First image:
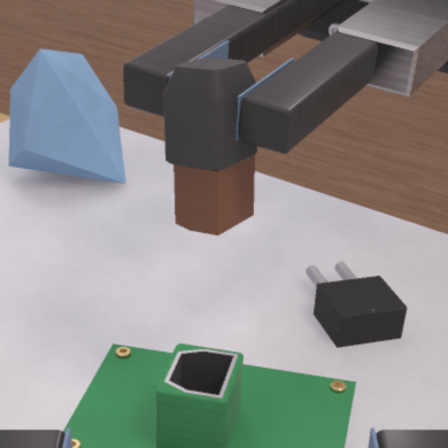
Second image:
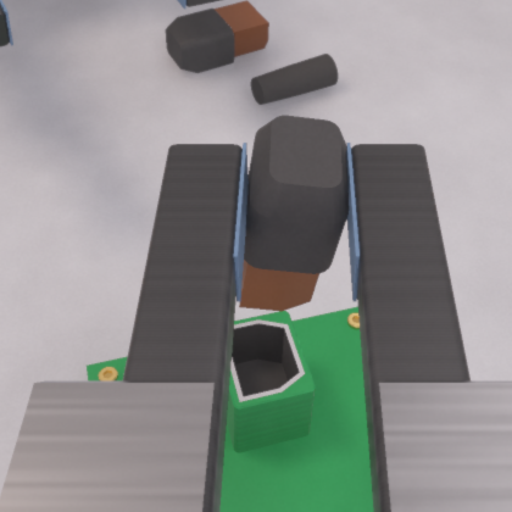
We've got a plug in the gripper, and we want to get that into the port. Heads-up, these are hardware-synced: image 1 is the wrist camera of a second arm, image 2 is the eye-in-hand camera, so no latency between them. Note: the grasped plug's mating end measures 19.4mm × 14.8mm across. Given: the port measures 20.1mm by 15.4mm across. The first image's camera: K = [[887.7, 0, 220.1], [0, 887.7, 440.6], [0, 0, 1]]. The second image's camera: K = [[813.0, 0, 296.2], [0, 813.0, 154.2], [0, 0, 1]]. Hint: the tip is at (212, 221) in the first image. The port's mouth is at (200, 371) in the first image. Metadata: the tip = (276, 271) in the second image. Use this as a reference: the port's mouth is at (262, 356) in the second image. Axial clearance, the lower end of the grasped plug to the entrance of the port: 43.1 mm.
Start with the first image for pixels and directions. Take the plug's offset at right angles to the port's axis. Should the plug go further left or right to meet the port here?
left

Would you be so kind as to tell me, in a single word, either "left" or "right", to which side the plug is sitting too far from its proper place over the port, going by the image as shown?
right

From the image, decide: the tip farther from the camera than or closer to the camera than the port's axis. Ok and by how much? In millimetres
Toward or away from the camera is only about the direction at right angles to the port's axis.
Farther, 8 mm

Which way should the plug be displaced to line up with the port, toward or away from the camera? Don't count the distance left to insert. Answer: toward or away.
toward

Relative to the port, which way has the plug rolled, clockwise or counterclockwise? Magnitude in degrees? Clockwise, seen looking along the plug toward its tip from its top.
Clockwise, 17°

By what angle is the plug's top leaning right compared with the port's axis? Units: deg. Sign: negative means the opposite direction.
-2

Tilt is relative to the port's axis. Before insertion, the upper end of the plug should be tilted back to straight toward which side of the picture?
Right

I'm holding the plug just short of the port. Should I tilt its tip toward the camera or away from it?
Away from the camera.

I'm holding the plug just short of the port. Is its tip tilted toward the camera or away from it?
Toward the camera.
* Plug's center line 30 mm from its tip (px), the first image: (211, 102)
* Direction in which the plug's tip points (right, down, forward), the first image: [0.00, 0.85, 0.52]
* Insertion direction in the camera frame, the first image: [-0.03, 0.76, 0.64]
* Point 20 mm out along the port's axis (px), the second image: (264, 307)
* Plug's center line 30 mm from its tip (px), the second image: (298, 182)
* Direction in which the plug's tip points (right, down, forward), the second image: [-0.15, 0.65, 0.74]
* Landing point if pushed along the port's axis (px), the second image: (270, 383)
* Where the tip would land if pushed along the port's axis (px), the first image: (208, 355)
